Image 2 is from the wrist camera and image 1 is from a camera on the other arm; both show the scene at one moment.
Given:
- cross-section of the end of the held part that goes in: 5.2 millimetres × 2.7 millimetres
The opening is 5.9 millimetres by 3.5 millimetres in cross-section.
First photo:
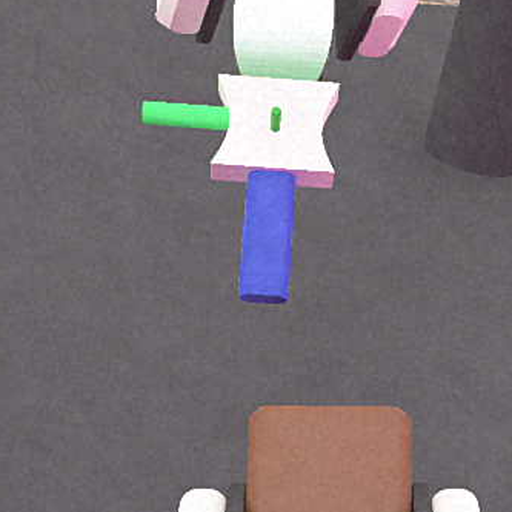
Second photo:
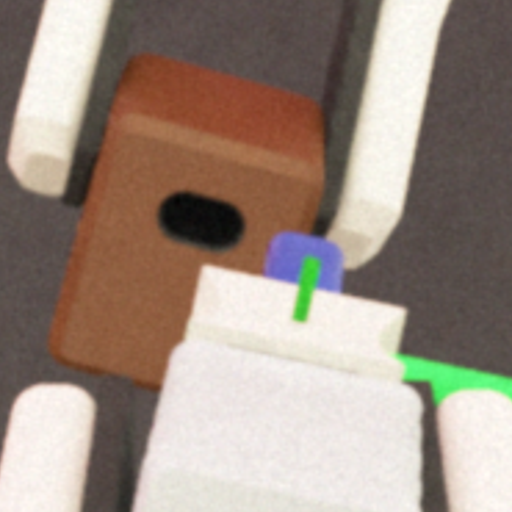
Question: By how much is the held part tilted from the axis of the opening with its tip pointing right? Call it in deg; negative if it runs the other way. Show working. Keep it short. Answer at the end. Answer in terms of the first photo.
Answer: Tip at (262, 299)
30 mm back along its center line: (281, 41)
If it were straight, that would be at (271, 44)
The difference has a component of 10.5 px right
At about 9.08 px/mm, that's 10.5 / 9.08 = 1.2 mm
Its back end leans asin(1.2 / 30) = 2° that way, so its tip points left
Answer: -2
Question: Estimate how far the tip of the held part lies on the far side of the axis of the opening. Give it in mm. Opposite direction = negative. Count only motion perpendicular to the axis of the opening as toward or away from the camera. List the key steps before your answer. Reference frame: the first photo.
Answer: The first photo: tip at (262, 299), opening at (328, 421)
The second photo: tip at (306, 254), opening at (201, 222)
Let g be the gap along the axis, d the offset away from the first photo's camera, and s the offset to the right in the first photo
s ≈ -7.1 mm
In the first photo it looks 12.4 mm out along the axis: 0.96 g - 0.29 d - 0.01 s = 12.4
In the second photo it looks 1.2 mm out along the axis: 0.32 g + 0.94 d - 0.09 s = 1.2
Solving: g = 11.8 mm, d = -3.4 mm
Answer: -3.4
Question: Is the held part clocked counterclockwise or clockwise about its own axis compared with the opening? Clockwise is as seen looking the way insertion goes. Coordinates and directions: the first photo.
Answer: Counterclockwise
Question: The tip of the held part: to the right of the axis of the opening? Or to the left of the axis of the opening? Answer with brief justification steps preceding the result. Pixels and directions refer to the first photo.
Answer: Tip at (262, 299), opening at (328, 421)
Gap along the axis ≈ 11.8 mm
Pushed straight in, it lands at (259, 409)
Its miss has a component of 69.6 px left
Scale that way ≈ 9.86 px/mm
Offset = 69.6 / 9.86 = 7.1 mm
Answer: Left
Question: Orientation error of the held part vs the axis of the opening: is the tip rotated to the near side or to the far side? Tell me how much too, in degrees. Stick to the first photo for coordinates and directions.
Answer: Far side, 1°
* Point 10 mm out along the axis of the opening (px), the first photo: (330, 328)
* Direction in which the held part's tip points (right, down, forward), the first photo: [-0.05, 0.93, -0.36]
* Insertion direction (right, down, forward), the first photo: [-0.02, 0.92, -0.38]
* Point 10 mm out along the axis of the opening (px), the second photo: (194, 268)
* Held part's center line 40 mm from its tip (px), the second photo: (275, 474)
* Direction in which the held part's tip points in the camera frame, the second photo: [0.08, -0.23, 0.97]
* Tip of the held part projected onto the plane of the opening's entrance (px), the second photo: (307, 199)
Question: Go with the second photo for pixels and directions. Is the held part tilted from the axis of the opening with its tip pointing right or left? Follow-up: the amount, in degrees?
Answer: Right, 2°
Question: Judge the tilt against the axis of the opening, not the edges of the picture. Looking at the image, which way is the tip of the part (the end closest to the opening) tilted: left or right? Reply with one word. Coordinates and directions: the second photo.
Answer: right
